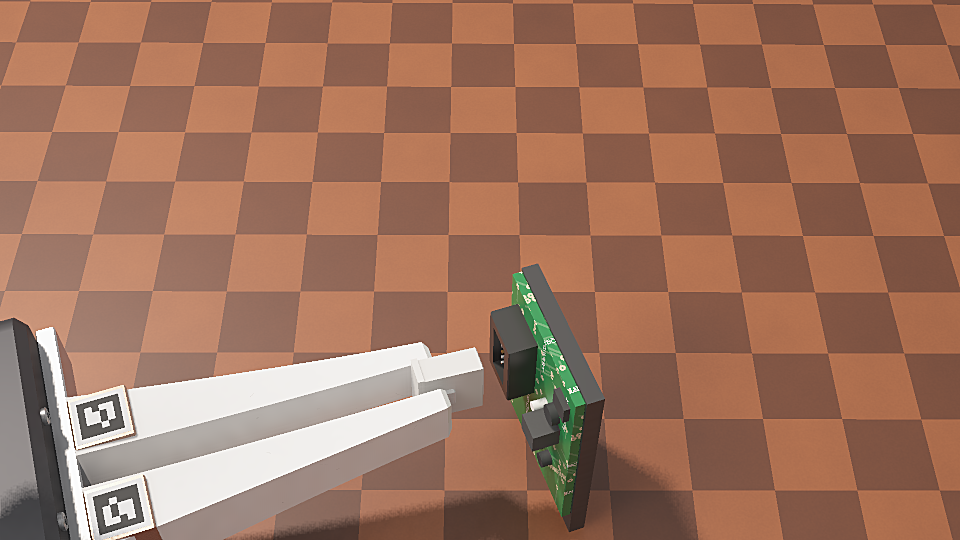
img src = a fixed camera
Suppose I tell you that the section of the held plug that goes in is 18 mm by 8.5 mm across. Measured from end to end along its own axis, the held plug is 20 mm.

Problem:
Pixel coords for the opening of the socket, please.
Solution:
[498, 357]
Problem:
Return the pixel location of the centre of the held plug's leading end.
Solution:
[479, 376]
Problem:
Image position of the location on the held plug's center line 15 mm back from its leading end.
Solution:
[431, 387]
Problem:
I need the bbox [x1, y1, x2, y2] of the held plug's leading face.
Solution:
[475, 347, 483, 405]
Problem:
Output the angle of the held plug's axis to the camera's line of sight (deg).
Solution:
79
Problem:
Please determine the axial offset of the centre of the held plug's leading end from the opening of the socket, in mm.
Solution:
7
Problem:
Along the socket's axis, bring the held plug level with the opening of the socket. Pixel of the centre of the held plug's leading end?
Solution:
[501, 370]
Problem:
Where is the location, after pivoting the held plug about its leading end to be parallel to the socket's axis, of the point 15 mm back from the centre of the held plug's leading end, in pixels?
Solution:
[432, 390]
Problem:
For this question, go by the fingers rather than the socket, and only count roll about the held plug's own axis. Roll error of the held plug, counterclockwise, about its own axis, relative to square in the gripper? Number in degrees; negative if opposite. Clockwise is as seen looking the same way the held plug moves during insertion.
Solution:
5
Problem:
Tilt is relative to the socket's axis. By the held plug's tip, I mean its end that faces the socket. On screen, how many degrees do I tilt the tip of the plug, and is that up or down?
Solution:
4°, up
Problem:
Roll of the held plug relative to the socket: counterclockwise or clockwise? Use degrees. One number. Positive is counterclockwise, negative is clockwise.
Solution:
5
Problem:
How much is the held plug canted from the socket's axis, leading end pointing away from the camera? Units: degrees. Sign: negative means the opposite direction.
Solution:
0
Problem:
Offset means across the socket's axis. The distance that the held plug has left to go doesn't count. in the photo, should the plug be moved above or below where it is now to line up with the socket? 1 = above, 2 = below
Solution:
1
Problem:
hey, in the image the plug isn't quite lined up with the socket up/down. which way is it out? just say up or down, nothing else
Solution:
down
